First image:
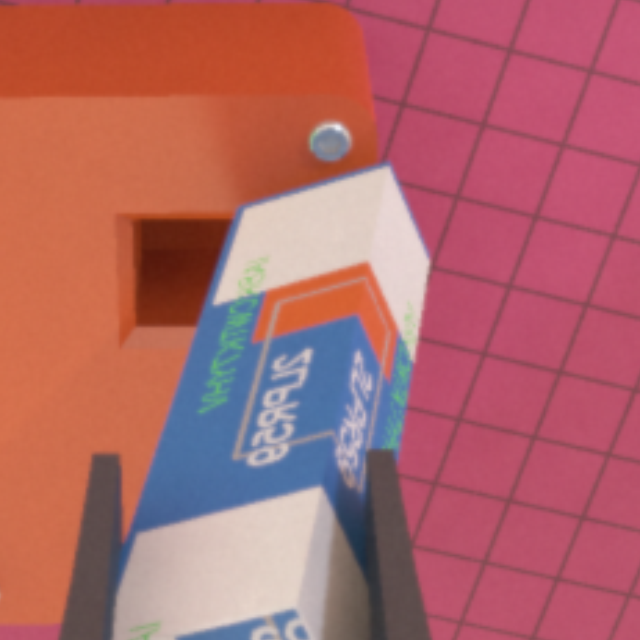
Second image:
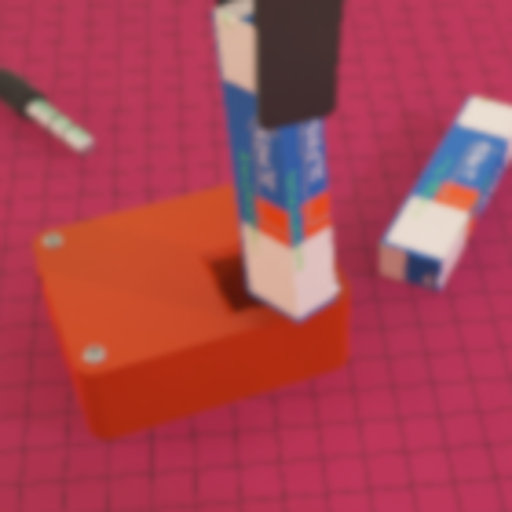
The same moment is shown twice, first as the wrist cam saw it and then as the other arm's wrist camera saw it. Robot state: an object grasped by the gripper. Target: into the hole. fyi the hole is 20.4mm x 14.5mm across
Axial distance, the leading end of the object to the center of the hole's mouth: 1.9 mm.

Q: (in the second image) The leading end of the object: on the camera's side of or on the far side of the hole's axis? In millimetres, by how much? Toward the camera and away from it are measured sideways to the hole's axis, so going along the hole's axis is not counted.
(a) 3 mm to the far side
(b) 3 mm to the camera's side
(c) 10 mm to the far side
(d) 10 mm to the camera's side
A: d
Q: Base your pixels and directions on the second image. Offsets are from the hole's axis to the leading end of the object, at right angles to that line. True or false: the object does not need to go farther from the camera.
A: False
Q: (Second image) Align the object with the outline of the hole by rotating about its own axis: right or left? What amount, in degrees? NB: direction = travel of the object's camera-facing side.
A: Left, 22°
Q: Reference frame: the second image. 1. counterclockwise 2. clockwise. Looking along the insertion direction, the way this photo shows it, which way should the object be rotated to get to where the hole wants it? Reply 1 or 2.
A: 2
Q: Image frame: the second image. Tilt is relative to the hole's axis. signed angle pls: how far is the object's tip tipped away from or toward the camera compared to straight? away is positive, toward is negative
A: -9°
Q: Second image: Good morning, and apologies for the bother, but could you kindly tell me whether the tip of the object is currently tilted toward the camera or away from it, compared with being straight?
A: Toward
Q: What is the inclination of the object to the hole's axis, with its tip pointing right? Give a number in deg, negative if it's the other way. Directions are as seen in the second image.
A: 4
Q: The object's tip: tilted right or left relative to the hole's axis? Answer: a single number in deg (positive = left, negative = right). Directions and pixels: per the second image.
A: -4
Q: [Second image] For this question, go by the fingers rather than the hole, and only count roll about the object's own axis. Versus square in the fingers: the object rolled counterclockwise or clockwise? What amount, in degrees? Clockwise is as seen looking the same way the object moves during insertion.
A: Counterclockwise, 22°
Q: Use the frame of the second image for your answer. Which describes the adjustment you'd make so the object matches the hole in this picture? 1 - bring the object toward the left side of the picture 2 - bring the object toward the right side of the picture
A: 1
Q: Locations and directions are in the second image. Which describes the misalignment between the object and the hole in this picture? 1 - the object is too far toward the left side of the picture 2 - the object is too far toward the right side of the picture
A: 2
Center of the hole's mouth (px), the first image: [220, 280]
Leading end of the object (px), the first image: [334, 230]
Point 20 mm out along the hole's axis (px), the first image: [219, 374]
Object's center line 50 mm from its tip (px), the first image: [270, 491]
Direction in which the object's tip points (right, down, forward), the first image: [0.14, -0.40, 0.91]
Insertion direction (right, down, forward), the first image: [-0.02, -0.39, 0.92]
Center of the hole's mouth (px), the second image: [246, 275]
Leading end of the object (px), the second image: [291, 296]
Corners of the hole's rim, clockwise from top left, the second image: [207, 257], [259, 243], [286, 293], [233, 309]
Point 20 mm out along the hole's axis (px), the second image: [243, 219]
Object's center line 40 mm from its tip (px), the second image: [278, 162]
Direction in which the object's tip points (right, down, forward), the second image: [0.05, 0.78, 0.63]
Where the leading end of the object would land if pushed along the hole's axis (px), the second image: [291, 301]
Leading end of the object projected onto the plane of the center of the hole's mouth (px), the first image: [333, 222]
